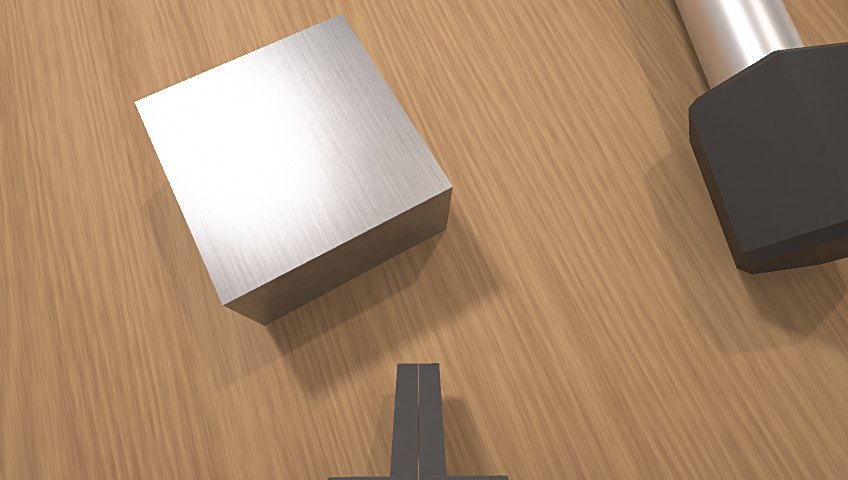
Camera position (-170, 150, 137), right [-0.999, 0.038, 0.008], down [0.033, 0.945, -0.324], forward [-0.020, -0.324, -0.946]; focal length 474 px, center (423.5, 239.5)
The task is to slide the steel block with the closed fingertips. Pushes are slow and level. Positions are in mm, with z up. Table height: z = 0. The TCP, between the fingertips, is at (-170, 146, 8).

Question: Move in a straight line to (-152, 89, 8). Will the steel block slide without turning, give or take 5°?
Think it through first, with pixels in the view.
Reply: The push goes from (418, 384) to (353, 188).
In the view, it goes mostly up.
The center of mass is at (303, 170). Projected to the push's height, it's at (309, 182).
The push's line passes right of the center of mass.
Pushing up, right of the center of mass, turns it counterclockwise.
Answer: No.
